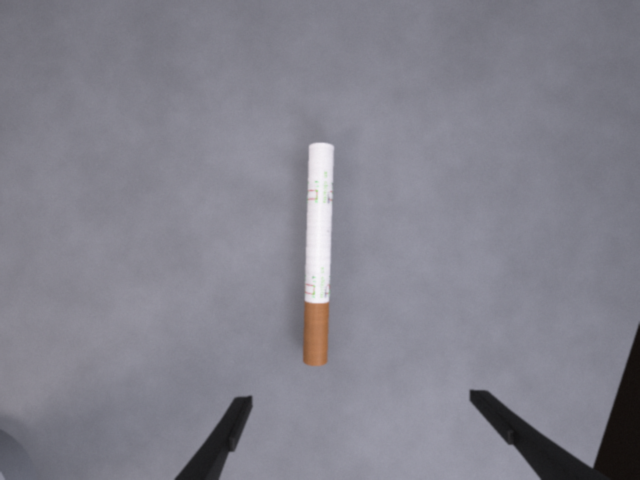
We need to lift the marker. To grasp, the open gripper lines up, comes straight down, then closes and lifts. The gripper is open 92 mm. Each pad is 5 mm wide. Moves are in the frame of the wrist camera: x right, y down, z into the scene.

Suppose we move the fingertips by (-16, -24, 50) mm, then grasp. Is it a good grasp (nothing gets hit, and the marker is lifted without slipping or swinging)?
No

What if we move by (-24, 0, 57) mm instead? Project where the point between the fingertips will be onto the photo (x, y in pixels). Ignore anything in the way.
(309, 349)
